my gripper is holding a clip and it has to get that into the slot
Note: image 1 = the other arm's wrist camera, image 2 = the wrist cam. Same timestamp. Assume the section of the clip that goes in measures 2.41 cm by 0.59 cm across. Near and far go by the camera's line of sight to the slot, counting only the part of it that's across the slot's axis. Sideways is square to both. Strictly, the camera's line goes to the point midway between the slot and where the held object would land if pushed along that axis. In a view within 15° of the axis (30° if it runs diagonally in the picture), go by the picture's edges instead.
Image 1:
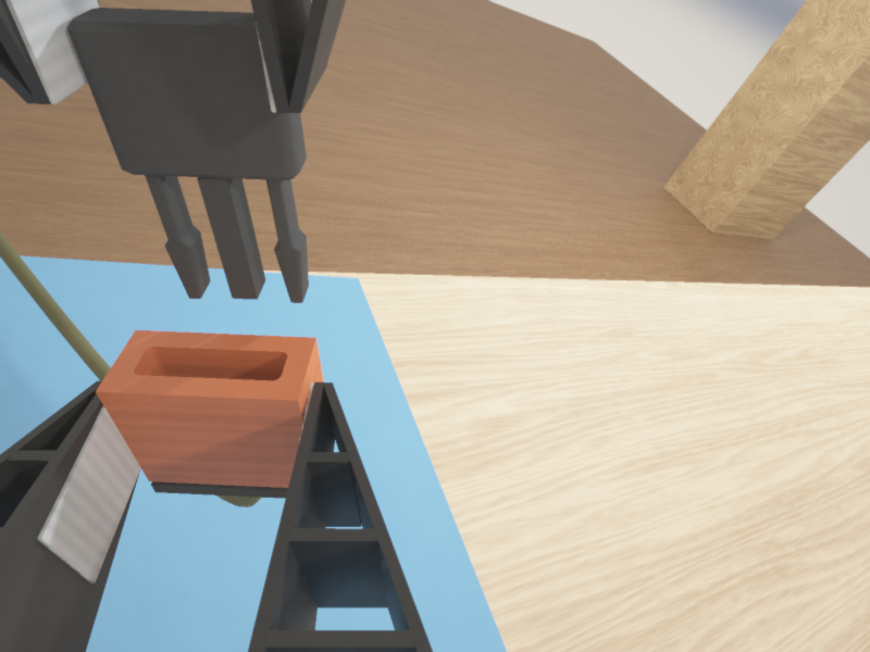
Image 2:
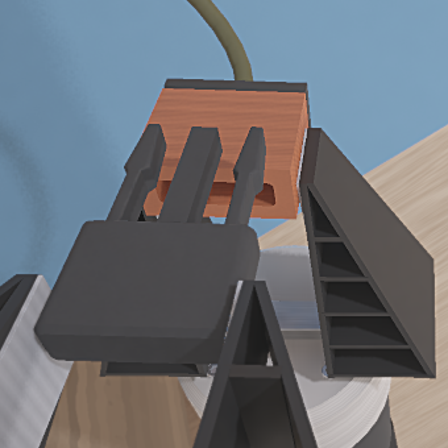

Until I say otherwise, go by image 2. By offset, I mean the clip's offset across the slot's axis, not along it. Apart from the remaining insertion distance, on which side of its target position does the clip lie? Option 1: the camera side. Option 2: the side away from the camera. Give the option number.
1
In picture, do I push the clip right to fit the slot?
Yes
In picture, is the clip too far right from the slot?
No
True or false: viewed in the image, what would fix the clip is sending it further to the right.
True
